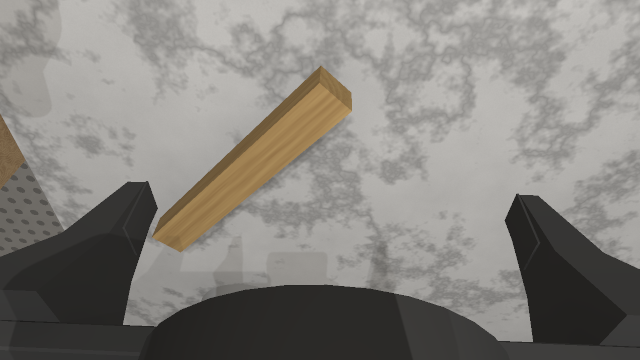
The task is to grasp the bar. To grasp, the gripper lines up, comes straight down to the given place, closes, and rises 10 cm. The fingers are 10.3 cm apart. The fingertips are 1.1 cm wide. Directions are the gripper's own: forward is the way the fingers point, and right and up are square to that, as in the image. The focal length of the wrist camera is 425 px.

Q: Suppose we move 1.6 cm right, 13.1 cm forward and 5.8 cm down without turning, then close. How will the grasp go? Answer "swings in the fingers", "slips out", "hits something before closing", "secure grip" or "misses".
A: hits something before closing

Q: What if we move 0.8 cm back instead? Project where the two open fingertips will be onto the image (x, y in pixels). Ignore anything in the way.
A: [143, 215] and [518, 229]

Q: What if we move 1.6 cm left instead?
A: [98, 193] and [452, 205]
